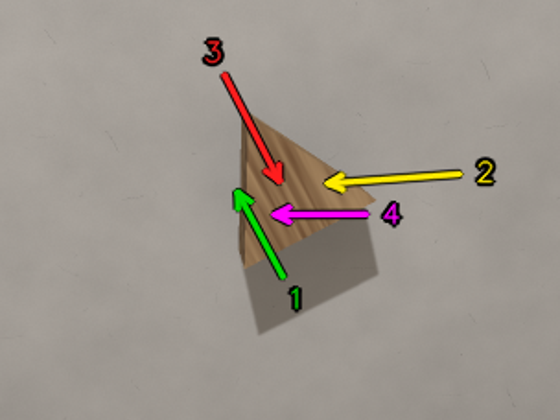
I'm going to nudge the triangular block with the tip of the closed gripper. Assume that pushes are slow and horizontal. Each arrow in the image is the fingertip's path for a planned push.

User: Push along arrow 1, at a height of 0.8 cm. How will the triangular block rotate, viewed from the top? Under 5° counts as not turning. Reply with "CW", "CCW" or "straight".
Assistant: CW
